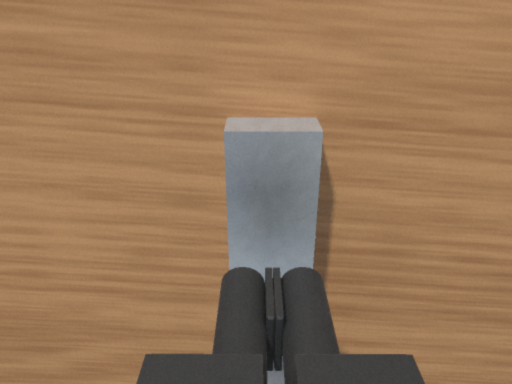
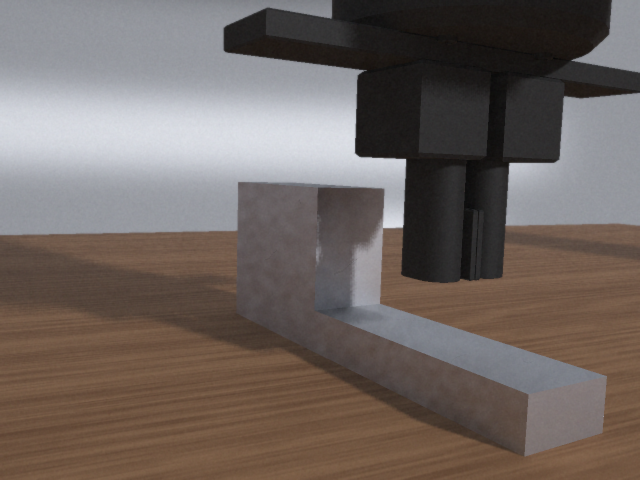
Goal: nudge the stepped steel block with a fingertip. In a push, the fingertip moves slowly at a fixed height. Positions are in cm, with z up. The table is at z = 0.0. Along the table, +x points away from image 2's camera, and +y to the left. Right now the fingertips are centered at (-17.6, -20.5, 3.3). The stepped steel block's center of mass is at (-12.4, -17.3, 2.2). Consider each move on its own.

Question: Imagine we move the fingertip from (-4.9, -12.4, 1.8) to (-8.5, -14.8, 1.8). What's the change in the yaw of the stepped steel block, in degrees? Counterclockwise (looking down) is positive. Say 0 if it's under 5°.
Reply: 0

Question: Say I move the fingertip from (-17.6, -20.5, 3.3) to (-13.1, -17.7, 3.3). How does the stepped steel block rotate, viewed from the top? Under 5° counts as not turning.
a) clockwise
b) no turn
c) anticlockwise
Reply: b

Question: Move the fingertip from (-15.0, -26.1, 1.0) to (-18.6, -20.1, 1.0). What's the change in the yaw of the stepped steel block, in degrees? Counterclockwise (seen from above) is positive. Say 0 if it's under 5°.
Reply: -21

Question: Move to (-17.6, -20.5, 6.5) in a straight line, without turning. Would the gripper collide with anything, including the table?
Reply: No.

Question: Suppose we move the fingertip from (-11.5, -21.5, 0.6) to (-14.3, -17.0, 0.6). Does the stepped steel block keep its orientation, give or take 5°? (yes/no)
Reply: no

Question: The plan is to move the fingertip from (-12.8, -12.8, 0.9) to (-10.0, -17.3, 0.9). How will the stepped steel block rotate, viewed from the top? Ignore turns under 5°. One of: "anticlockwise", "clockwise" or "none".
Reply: clockwise

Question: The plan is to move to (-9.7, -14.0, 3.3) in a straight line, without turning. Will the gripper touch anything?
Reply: Yes.
